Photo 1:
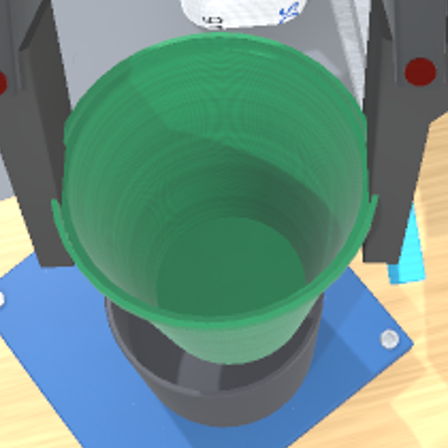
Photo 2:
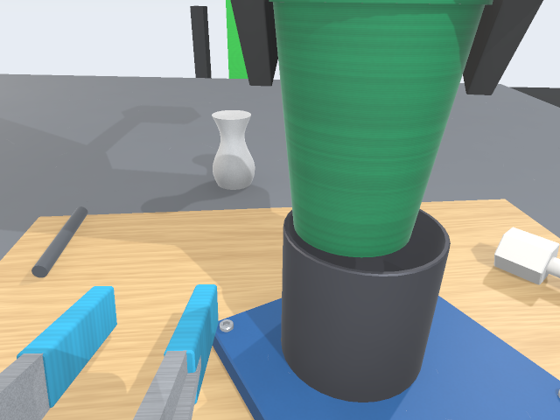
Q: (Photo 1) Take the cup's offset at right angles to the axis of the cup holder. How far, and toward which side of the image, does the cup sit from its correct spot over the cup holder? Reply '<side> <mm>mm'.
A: right 4.1mm

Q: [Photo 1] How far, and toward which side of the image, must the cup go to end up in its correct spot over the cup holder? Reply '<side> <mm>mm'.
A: left 4.1mm
